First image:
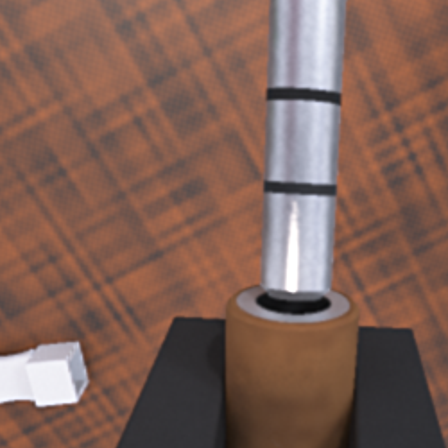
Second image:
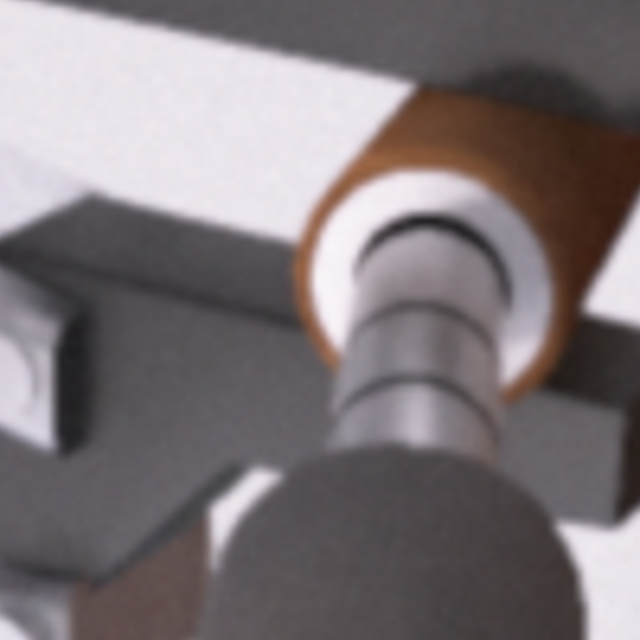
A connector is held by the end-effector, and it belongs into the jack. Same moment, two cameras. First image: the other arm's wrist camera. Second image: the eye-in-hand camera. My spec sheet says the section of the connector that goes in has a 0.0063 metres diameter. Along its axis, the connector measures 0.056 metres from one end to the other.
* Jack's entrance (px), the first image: (293, 302)
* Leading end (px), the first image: (295, 296)
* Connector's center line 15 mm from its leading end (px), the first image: (302, 122)
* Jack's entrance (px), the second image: (431, 289)
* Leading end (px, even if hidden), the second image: (428, 297)
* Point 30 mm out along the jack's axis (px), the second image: (226, 591)
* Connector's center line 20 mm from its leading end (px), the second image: (409, 494)
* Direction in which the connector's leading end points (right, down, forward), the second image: [0.02, -0.51, 0.86]
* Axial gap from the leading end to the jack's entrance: 0.5 mm
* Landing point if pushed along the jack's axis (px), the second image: (431, 293)
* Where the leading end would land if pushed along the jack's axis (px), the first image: (295, 302)

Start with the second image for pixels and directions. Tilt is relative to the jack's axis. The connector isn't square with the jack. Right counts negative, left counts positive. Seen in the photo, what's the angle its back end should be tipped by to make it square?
11°

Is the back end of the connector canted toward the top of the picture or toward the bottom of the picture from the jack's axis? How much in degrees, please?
Down, 1°
